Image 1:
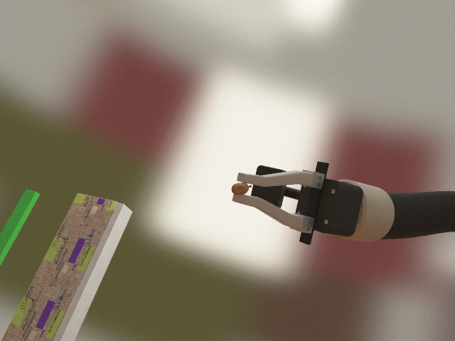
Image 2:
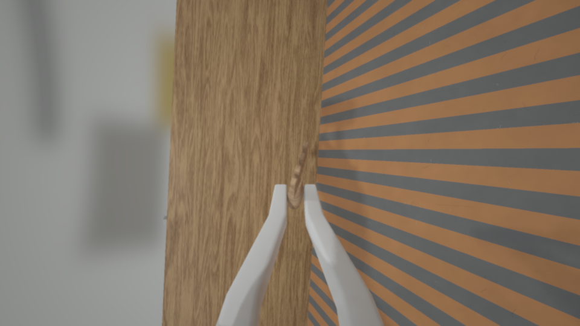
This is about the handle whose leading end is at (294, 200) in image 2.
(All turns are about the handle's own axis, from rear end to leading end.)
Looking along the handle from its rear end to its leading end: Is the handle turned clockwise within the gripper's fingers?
yes

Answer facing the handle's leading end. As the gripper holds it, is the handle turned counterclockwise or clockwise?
counterclockwise

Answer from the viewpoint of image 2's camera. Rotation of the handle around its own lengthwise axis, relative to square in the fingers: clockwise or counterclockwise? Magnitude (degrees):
clockwise, 18°

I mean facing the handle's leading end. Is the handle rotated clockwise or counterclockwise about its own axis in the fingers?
counterclockwise

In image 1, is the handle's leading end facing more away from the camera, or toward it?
toward
